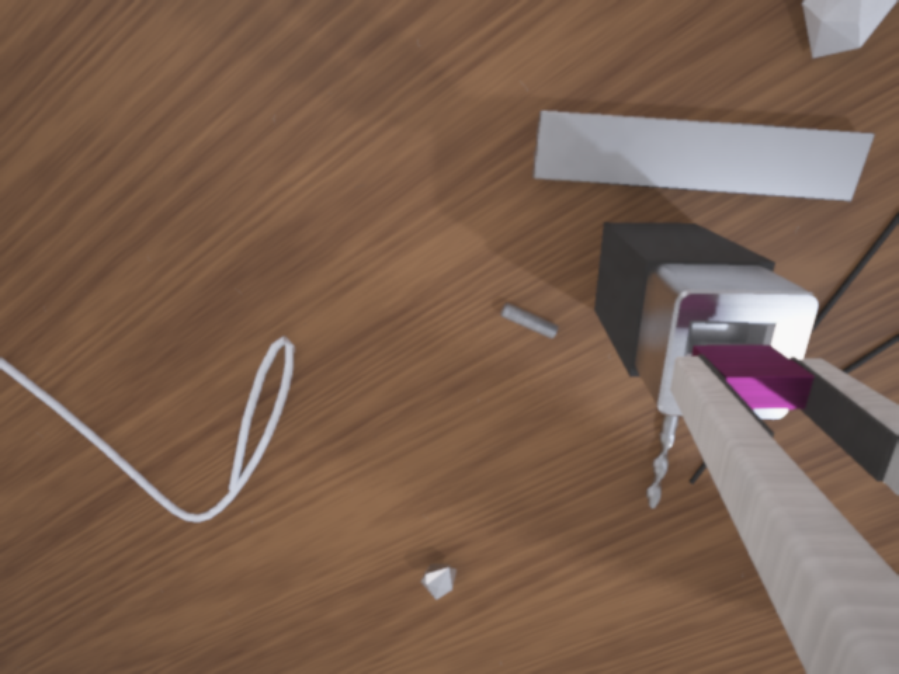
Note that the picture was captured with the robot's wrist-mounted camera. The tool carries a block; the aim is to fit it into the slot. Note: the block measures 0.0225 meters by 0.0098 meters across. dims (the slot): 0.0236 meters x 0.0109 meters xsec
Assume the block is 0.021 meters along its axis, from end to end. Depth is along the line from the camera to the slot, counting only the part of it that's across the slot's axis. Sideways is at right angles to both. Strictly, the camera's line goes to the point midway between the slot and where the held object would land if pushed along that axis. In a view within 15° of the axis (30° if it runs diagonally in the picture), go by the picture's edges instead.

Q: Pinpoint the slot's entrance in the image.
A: [729, 341]
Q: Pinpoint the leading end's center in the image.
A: [728, 359]
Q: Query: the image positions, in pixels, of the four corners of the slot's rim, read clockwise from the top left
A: [694, 325], [770, 327], [762, 358], [689, 355]
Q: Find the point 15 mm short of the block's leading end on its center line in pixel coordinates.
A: [755, 383]
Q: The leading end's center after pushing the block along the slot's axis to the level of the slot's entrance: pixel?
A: [707, 338]
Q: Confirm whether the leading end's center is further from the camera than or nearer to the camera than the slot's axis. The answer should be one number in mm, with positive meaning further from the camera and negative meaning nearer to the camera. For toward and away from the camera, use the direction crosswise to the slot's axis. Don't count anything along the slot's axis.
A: -5.8
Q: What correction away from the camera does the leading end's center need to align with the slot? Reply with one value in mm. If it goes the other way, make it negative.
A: 5.8
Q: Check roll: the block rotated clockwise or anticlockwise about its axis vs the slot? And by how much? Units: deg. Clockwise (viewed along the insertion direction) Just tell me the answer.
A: Anticlockwise, 1°
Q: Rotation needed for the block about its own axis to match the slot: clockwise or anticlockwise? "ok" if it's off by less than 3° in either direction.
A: ok
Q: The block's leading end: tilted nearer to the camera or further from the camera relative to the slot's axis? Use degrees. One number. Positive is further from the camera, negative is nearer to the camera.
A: -3
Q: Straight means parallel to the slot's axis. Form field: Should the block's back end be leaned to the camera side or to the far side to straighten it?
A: The back end should be leaned 3° to the camera side.
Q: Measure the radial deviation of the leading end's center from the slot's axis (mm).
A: 7.0 mm
